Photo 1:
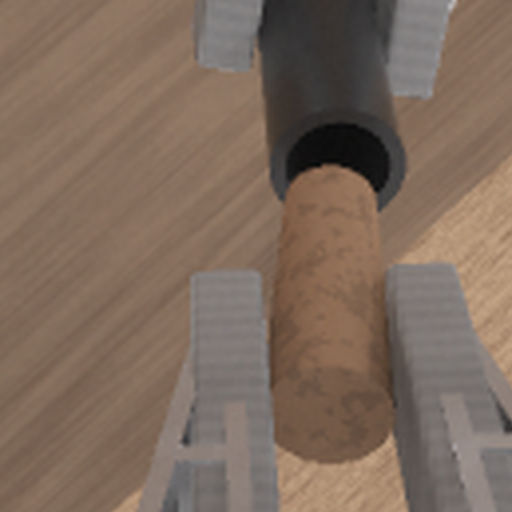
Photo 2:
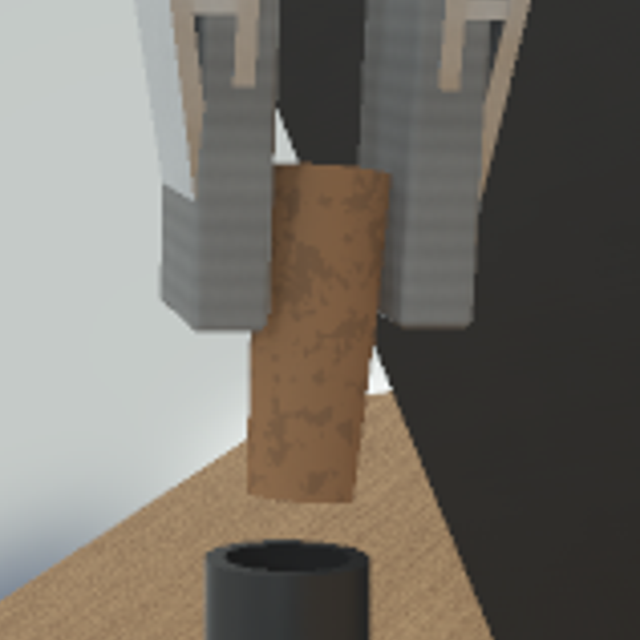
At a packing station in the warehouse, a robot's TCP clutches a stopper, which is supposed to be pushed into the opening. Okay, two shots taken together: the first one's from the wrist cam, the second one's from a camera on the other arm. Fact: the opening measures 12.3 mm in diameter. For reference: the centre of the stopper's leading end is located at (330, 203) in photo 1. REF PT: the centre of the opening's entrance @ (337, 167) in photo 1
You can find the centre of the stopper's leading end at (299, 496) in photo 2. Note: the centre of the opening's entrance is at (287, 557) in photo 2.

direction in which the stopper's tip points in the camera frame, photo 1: [0.05, -0.45, 0.89]

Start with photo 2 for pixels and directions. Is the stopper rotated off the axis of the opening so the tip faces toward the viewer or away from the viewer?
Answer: toward

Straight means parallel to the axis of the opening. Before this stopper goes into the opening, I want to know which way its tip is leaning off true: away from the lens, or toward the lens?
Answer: Toward the lens
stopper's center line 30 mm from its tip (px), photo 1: (329, 403)
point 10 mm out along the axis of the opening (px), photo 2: (288, 454)
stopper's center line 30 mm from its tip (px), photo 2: (323, 186)
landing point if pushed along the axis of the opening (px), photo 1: (326, 173)
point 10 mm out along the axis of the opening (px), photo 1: (345, 220)
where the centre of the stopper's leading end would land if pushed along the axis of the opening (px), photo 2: (299, 554)

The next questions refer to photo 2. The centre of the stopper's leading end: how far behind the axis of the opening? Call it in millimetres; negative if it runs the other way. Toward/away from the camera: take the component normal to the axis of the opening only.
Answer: 1
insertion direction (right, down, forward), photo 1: [-0.03, -0.40, 0.91]
